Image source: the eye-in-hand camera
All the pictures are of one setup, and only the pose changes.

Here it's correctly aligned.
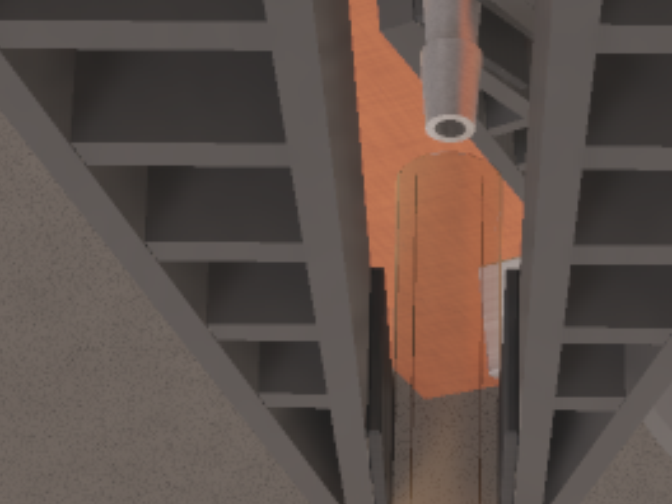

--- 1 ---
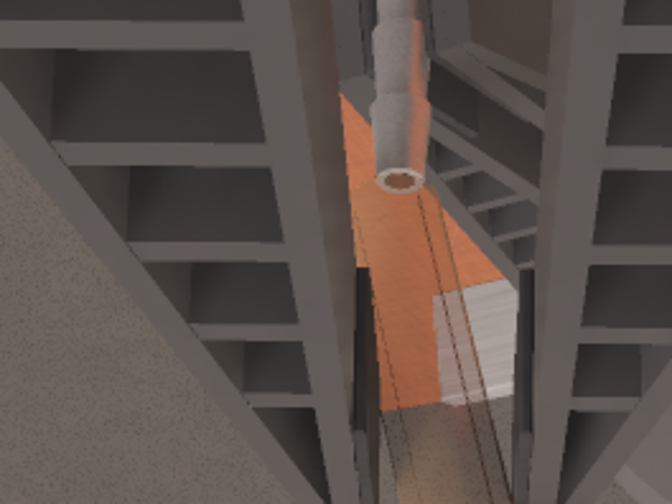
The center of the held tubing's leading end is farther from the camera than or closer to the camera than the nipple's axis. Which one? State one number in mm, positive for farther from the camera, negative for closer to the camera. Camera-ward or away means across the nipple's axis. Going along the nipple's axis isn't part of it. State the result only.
-1
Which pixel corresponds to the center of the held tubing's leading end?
x=387, y=207

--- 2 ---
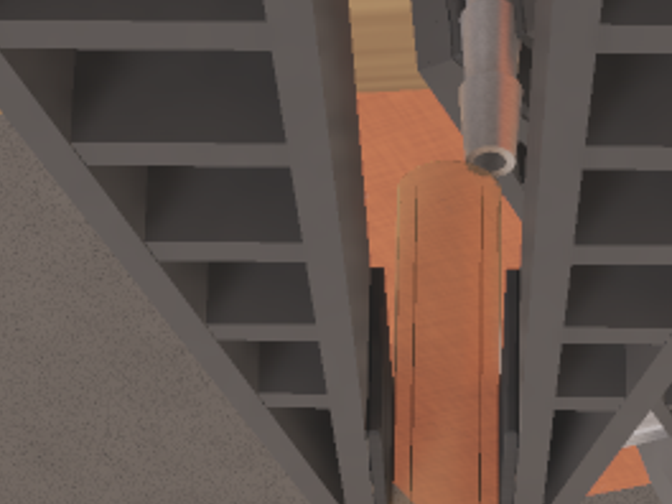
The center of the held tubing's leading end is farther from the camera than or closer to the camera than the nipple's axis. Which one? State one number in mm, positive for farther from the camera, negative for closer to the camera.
4
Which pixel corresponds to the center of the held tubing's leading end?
x=449, y=189

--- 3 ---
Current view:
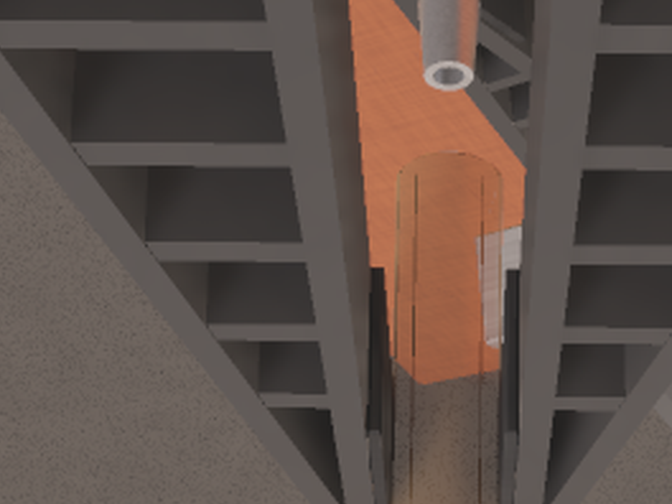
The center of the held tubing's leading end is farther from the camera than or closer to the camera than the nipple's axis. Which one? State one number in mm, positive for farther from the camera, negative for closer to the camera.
0
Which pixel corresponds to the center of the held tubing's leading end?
x=449, y=178

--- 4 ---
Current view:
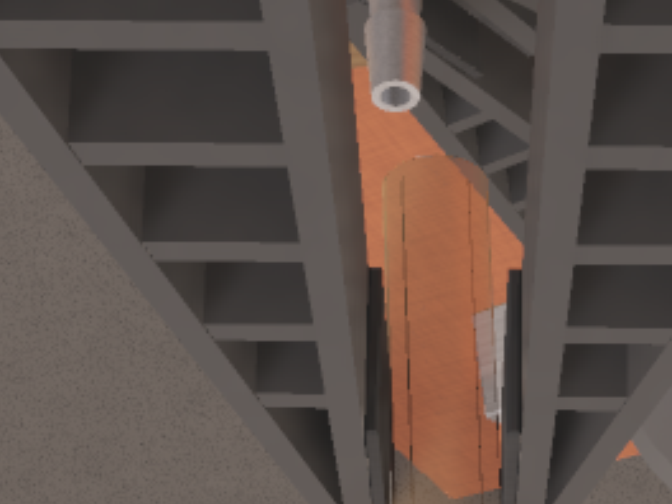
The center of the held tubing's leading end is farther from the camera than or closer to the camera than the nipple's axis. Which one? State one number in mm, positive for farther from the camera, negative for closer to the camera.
-1
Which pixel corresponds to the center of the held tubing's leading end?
x=434, y=182

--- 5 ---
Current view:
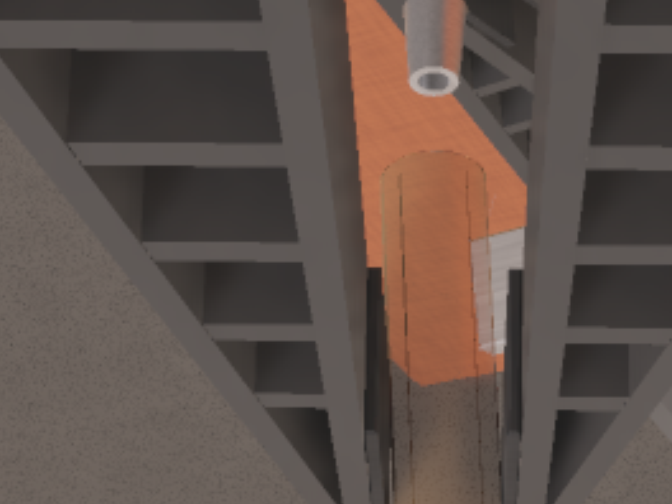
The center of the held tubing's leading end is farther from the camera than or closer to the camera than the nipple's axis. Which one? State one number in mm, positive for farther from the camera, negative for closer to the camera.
1
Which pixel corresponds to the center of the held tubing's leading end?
x=432, y=177

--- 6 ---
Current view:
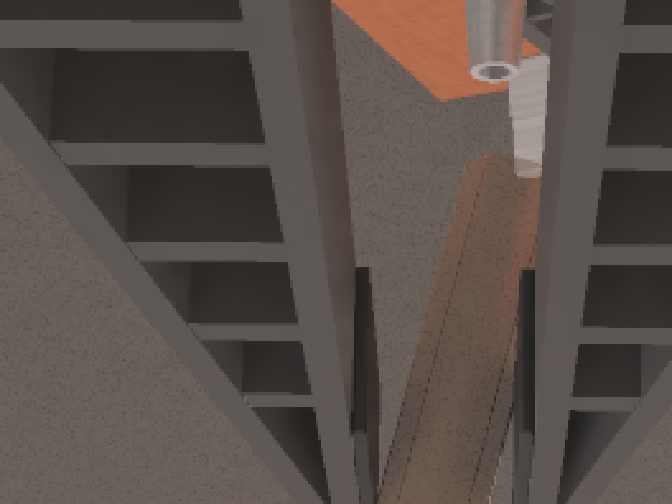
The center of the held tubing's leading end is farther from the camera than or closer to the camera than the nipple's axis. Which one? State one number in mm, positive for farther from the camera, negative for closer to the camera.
-3
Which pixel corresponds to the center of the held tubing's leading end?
x=515, y=182

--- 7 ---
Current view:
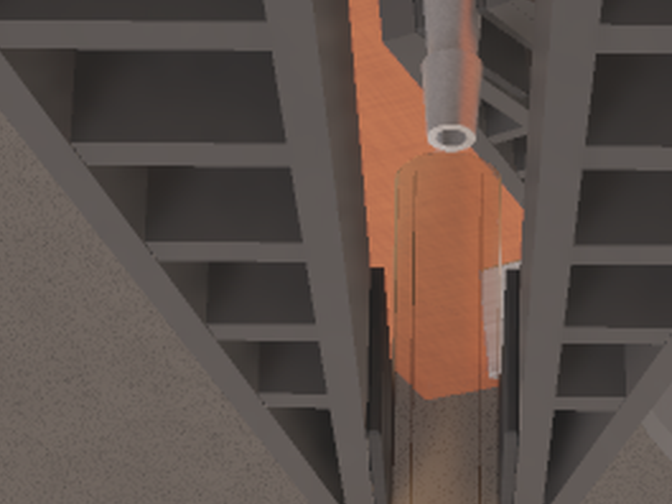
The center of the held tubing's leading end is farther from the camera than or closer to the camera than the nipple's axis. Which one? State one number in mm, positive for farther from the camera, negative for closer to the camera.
-4
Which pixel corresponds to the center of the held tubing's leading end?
x=448, y=178
